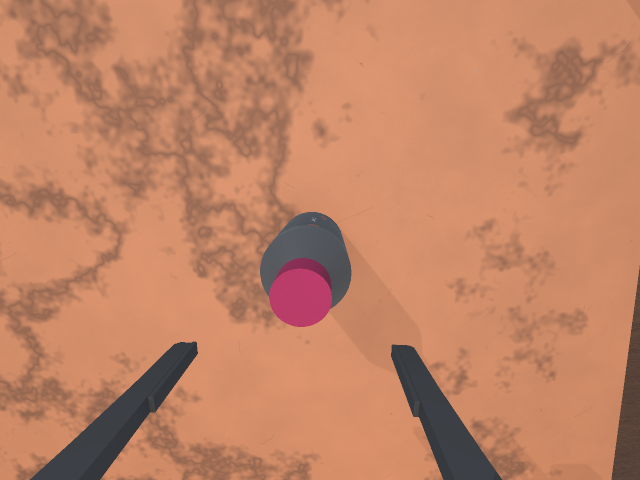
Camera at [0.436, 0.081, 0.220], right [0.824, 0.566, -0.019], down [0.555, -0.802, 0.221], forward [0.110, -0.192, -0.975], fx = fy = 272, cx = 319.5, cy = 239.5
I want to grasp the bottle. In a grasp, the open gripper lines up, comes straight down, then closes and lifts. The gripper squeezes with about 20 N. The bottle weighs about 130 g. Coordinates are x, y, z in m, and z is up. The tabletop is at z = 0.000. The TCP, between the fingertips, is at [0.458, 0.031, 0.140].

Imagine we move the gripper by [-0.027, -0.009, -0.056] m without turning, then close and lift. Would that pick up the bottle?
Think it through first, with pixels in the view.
Open fingertips: [193, 268] and [314, 270]
Their height above the table: 0.084 m
Way in: a finger hits the bottle at [314, 283].
Answer: No
